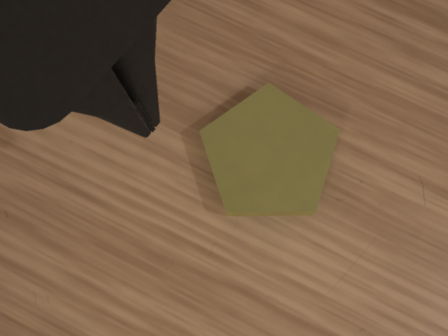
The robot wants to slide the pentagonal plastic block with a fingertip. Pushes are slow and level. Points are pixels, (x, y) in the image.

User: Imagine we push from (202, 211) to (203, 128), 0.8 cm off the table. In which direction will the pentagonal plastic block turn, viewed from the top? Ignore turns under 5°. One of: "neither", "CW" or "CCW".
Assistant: CW
